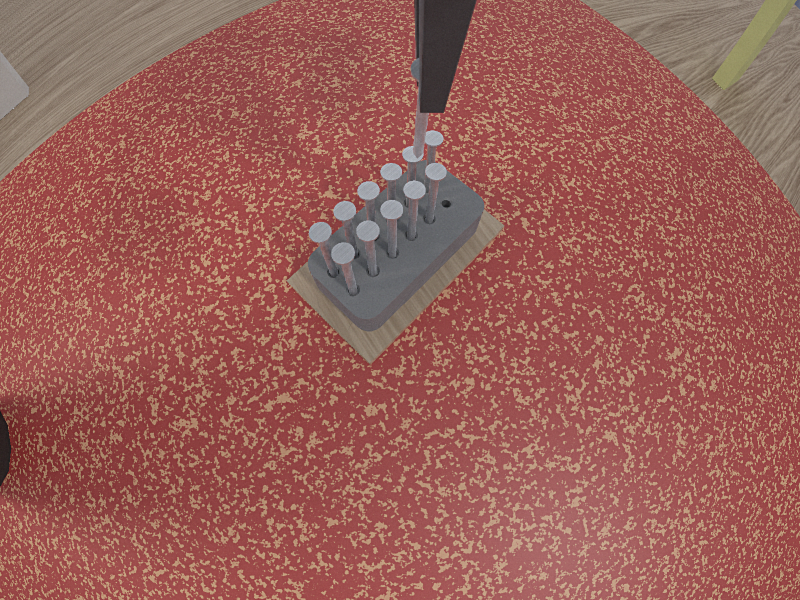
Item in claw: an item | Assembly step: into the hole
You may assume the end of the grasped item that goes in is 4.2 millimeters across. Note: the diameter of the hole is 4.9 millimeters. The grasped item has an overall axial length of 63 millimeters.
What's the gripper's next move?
Swing the item's back end 14° to the far side, pivoting on its tip. Shift the item 16.1 mm right and 12.1 mm to the far side. Then push it straight in.
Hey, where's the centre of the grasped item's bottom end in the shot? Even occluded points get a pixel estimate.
(417, 157)
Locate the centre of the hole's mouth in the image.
(446, 202)
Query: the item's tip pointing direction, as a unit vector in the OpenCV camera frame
[0.00, 0.07, 1.00]
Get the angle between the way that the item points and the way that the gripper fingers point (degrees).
23°
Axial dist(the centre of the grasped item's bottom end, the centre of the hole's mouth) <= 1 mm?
No
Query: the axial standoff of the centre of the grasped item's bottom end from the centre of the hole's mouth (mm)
50.2 mm
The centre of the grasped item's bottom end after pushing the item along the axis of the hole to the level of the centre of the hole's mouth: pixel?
(413, 217)
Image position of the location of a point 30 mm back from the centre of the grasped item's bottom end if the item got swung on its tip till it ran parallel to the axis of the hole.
(421, 106)
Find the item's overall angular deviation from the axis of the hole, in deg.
15°
